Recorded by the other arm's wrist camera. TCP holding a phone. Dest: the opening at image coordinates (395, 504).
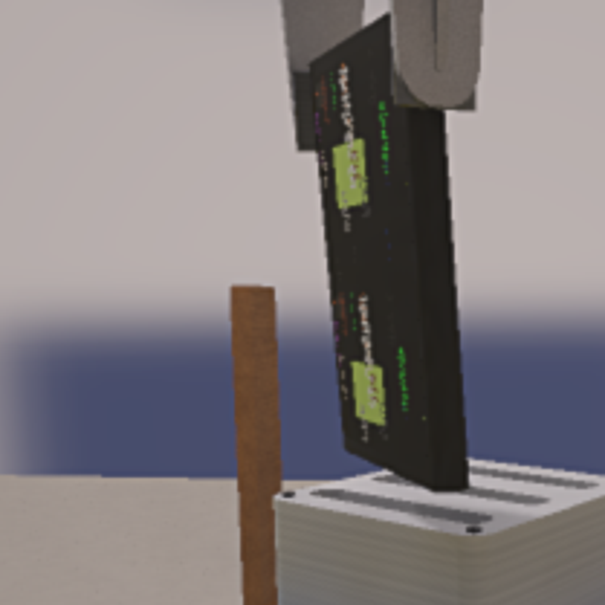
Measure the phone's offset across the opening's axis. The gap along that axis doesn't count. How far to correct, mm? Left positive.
2 mm
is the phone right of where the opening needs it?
yes
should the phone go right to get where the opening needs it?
no
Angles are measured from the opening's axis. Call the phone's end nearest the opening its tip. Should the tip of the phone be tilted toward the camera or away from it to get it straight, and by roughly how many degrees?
Toward the camera, 3°
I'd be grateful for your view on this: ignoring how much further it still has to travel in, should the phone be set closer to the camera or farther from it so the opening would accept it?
farther
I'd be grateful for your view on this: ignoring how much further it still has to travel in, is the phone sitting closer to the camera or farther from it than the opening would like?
closer
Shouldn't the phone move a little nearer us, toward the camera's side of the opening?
No
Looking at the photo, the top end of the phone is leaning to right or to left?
left
